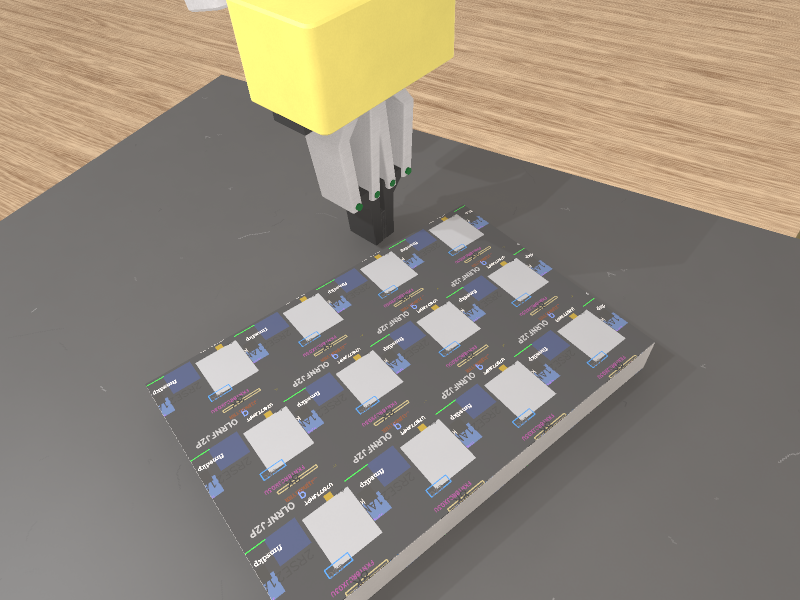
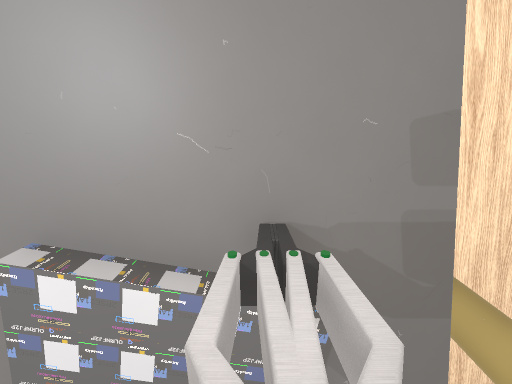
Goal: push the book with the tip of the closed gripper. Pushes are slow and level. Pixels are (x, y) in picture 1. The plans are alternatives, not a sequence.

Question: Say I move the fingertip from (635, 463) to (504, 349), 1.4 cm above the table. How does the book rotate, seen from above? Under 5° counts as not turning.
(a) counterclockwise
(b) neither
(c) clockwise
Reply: a

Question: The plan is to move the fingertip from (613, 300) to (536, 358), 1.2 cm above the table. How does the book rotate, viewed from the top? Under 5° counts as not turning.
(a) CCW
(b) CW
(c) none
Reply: b

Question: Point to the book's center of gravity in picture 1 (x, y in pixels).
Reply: (402, 375)

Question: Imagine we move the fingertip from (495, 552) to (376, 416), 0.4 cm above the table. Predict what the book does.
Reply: It slides, and turns clockwise by about 15° (seen from above).

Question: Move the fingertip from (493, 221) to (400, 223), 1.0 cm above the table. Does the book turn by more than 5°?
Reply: Yes.

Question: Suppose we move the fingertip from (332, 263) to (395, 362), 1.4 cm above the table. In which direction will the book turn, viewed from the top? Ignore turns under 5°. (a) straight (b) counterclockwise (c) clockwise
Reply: a
